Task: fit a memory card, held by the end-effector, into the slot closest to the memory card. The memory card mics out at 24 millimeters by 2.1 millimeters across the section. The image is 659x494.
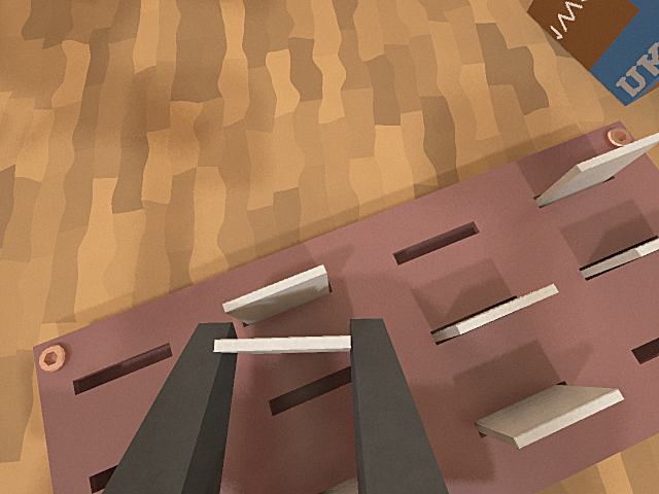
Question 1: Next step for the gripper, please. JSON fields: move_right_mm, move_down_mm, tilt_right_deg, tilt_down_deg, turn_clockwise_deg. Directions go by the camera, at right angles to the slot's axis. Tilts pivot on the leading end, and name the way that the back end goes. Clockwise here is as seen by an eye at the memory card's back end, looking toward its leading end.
{"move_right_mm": 4.0, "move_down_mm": 9.6, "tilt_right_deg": 1, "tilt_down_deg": -2, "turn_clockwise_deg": -20}
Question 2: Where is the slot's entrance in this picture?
(318, 388)
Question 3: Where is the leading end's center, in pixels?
(302, 348)
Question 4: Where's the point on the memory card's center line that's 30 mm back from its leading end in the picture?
(283, 344)
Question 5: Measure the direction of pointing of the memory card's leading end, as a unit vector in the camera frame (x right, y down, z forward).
[0.04, 0.29, 0.96]
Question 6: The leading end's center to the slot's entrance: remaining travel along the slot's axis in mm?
Can't tell exactly when looking along the axis: roughly 0 to 9 mm. A look from the side would help.
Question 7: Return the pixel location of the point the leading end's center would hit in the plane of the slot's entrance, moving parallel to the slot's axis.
(303, 348)
